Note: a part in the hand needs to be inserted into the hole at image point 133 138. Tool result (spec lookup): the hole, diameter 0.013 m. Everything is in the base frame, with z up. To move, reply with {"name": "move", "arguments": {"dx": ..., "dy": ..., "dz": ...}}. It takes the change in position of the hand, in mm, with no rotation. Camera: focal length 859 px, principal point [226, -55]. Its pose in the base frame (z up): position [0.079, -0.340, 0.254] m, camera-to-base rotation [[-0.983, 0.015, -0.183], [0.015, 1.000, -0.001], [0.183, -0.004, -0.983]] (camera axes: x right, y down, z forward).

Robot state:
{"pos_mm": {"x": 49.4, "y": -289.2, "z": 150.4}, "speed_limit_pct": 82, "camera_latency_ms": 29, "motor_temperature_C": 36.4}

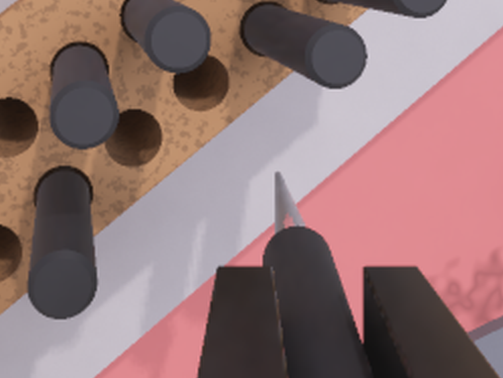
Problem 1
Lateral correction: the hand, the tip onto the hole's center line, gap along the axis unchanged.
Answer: {"name": "move", "arguments": {"dx": 31.0, "dy": -8.1, "dz": 0.0}}
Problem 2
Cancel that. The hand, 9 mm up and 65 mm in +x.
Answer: {"name": "move", "arguments": {"dx": 65.0, "dy": 0.0, "dz": 9.0}}
